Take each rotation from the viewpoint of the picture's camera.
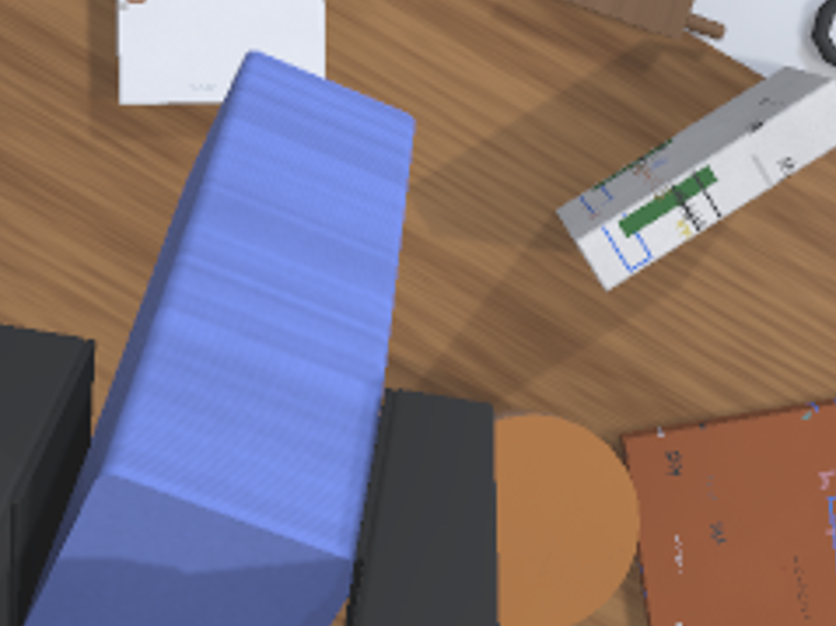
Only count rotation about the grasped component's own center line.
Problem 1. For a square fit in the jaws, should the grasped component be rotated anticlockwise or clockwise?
Anticlockwise
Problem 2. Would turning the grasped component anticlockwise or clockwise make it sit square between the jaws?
Anticlockwise
